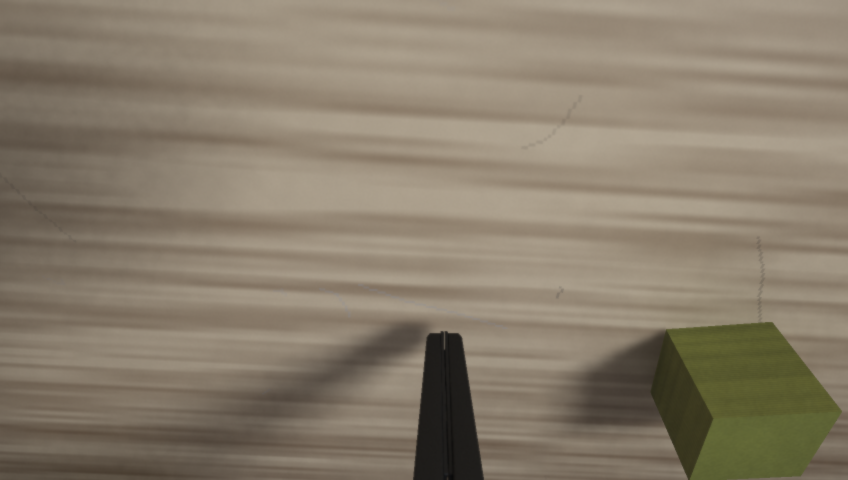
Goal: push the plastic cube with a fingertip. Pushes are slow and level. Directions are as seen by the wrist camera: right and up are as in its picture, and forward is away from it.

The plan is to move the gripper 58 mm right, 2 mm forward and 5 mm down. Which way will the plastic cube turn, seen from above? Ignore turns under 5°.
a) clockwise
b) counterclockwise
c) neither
a
